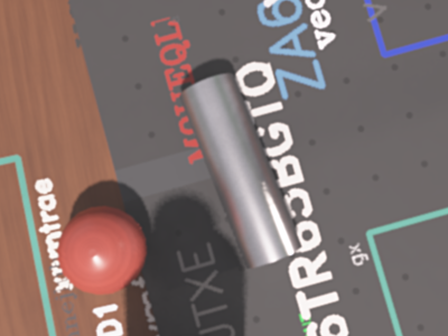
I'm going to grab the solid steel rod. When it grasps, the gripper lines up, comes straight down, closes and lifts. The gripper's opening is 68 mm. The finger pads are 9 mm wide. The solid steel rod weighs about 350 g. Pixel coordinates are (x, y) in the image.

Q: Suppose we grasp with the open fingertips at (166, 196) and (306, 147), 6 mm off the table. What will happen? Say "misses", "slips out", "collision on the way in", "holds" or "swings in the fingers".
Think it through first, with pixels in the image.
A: Way in: clear.
The fingers overlap it by 20 mm from their tips.
Width at the pads: 26 mm
Once gripped, the pads press on it head-on.
Weight: about 350 g
Center of mass: (240, 170), 1 mm horizontally from the middle of where it's gripped
The pads can hold that.
Answer: holds
